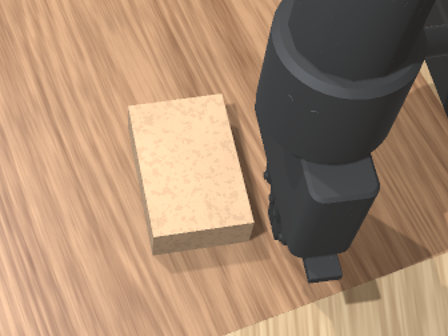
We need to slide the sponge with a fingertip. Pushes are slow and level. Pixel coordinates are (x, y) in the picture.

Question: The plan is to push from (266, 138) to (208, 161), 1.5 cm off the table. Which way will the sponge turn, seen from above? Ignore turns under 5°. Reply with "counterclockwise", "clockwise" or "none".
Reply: none
